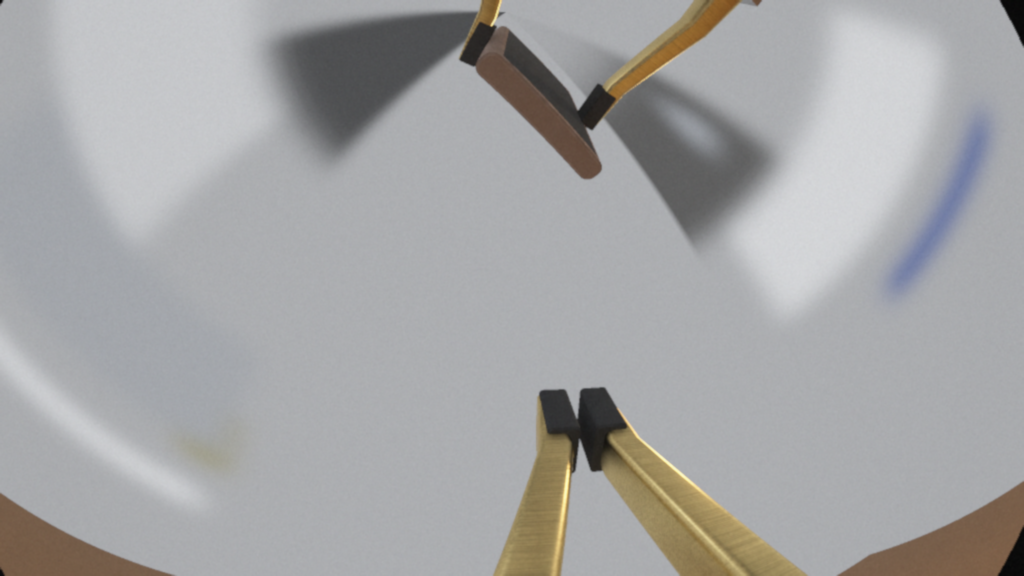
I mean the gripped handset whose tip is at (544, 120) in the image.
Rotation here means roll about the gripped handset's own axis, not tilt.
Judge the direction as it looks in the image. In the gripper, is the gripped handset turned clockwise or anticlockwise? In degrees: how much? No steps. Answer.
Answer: Clockwise, 17.8 degrees
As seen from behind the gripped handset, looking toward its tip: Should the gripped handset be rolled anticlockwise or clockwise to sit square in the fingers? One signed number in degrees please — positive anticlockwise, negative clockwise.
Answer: -17.8
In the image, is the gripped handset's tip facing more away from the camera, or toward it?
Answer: Toward
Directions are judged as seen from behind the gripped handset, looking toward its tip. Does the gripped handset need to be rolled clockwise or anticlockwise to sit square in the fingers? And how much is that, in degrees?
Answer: Clockwise, 17.8 degrees
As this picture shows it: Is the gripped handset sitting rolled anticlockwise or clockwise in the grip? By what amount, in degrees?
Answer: Clockwise, 17.8 degrees
